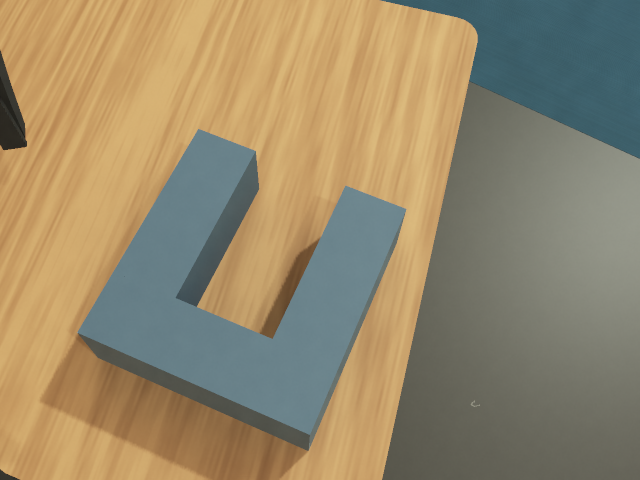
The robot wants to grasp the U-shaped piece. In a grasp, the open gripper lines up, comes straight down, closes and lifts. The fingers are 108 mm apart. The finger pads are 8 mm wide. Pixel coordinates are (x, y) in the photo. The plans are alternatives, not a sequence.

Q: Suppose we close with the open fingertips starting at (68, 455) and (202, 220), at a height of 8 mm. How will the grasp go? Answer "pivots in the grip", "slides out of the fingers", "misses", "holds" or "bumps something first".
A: bumps something first

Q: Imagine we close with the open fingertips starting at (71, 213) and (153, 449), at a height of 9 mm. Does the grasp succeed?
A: No
